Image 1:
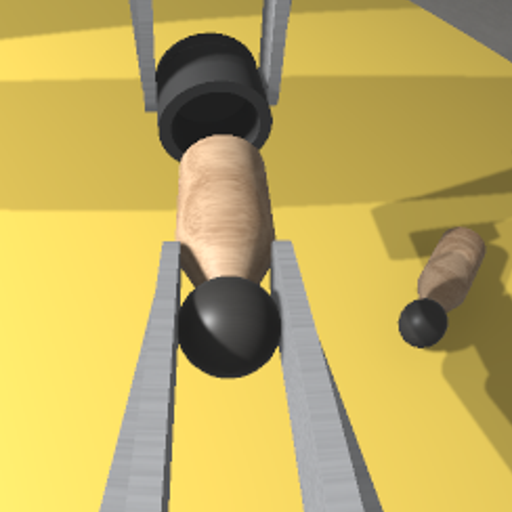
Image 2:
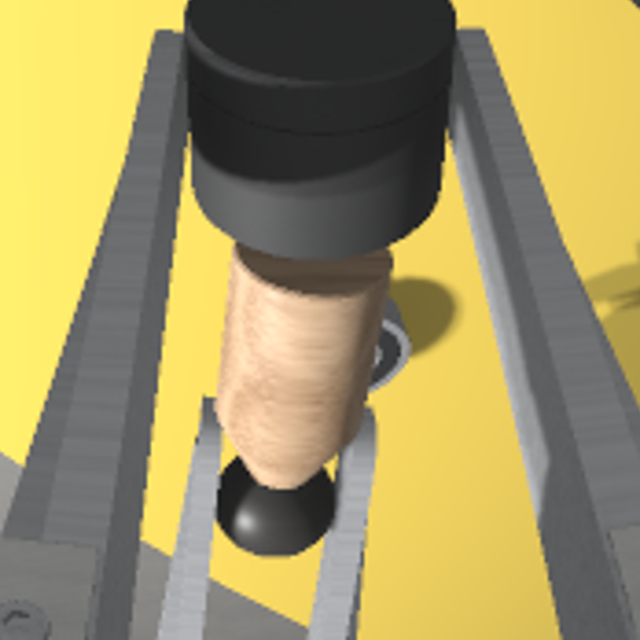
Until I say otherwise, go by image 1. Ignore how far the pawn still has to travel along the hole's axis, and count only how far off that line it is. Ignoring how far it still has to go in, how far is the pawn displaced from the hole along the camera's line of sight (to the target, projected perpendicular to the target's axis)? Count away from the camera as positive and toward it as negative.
+2.2 mm
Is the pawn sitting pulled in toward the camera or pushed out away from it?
Pushed out away from the camera, 2.2 mm.
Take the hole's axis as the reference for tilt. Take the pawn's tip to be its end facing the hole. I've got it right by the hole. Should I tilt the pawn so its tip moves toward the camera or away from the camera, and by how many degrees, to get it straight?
Tip toward the camera, 10°
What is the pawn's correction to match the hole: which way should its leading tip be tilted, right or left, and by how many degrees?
Left, 4 degrees
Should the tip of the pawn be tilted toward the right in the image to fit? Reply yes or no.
no
